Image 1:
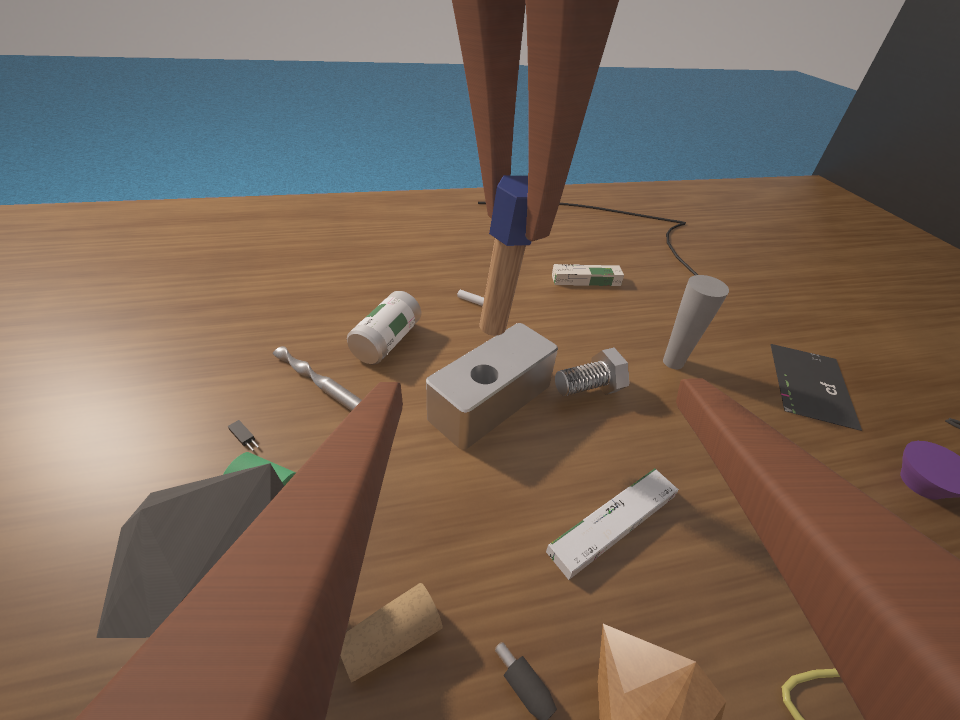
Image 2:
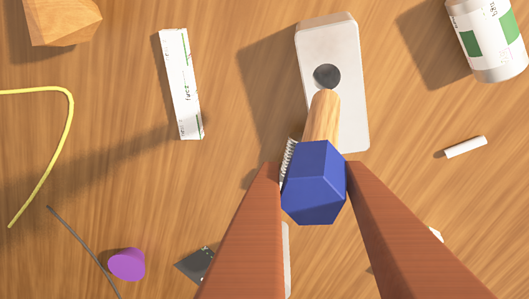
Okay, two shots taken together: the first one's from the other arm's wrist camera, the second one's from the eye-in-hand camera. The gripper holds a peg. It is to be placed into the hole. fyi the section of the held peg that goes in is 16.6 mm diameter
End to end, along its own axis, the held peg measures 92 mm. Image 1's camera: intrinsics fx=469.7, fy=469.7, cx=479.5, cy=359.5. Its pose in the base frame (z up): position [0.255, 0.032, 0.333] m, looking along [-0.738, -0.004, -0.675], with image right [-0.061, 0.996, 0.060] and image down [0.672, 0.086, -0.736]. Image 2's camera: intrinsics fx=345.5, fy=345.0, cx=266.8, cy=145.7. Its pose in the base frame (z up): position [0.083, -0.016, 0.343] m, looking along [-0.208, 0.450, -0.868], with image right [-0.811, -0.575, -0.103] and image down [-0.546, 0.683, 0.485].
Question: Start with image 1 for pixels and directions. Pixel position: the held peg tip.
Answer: (492, 327)
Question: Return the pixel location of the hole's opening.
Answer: (484, 374)
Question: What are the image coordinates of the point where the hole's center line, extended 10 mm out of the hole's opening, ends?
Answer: (485, 363)
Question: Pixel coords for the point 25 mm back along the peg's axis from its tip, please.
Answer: (499, 296)
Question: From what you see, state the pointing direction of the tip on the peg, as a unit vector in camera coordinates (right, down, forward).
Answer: [-0.13, 0.68, 0.72]
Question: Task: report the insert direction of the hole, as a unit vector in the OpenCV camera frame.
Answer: [-0.06, 0.74, 0.67]
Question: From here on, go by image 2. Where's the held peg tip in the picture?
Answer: (326, 101)
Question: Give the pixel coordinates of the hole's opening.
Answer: (326, 77)
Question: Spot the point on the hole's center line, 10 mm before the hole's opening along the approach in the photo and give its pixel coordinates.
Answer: (327, 82)
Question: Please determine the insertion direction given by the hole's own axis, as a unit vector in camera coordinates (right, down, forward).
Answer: [0.10, -0.48, 0.87]
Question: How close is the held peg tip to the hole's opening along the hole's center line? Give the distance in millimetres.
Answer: 41 mm
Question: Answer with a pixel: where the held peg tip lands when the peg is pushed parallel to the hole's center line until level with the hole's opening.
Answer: (323, 79)
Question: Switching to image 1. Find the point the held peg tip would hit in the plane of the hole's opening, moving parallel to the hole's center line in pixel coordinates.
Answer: (487, 375)
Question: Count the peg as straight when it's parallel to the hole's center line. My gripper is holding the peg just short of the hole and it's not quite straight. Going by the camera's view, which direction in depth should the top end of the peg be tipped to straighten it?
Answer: Away from the camera
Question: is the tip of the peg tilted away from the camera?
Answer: yes
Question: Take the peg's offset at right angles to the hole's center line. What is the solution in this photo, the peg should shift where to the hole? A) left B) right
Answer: A
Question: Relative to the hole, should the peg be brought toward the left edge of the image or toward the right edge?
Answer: It should be brought toward the left edge.
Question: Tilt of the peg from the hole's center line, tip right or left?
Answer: left
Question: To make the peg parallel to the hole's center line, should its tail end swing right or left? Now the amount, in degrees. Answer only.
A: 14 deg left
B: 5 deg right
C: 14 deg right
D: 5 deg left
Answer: D
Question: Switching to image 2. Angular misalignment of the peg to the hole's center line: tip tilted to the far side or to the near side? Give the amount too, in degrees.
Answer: 0 deg
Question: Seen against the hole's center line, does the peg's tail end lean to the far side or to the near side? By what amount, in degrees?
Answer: 0 deg
